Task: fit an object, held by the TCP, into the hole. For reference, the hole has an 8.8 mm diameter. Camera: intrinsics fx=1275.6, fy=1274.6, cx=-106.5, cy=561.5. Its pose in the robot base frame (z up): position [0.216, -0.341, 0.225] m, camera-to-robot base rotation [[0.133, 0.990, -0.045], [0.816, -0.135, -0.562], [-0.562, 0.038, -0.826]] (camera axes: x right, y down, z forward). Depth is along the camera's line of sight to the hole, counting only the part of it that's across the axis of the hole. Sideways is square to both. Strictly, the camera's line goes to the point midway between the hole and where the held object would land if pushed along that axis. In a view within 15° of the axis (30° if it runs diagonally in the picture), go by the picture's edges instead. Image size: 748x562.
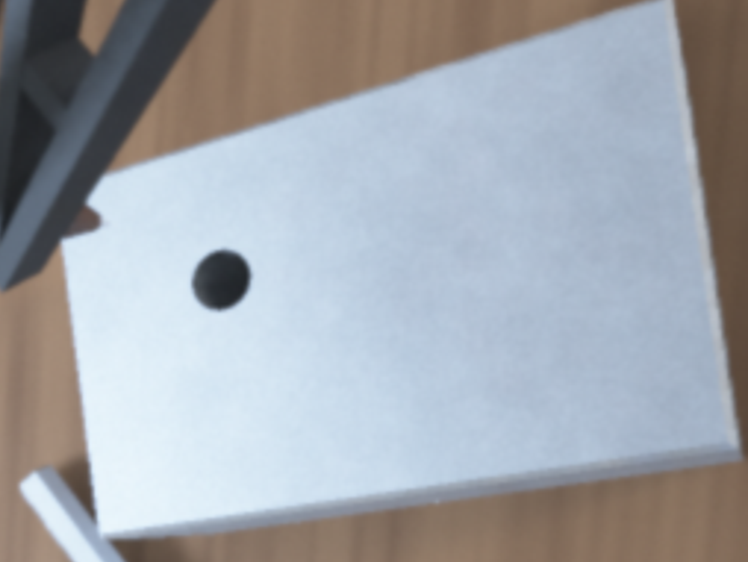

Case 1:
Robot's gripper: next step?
Swing the object's back end 5° toward the top of the picture and 4° further from the camera, pivoting on its leading end. Move the object 1 mm toward the bottom of the picture and 3 mm nearer to the camera. Then guide it straight in.

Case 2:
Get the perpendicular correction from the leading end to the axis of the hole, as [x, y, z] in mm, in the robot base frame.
[2.5, 1.7, 0.0]

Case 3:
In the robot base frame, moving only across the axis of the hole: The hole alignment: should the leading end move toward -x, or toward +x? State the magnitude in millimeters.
2 mm +x

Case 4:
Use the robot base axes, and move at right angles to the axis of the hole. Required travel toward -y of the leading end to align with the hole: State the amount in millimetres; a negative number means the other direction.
-2

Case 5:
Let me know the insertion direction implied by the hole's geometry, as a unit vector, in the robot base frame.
[0.00, 0.00, -1.00]

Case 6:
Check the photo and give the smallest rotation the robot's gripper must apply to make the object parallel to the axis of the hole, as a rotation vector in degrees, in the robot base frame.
[0, -6, 0]

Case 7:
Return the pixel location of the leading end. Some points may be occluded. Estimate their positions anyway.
[107, 224]

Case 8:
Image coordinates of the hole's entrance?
[221, 280]

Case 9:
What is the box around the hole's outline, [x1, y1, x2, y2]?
[191, 249, 251, 311]

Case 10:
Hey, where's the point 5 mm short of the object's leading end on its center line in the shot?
[91, 221]

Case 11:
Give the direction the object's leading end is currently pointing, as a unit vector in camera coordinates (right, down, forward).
[0.54, -0.15, 0.83]

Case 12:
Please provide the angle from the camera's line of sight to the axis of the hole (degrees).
22

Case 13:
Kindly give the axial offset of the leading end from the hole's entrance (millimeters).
34

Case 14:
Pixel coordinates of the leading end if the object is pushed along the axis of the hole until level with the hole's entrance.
[207, 266]
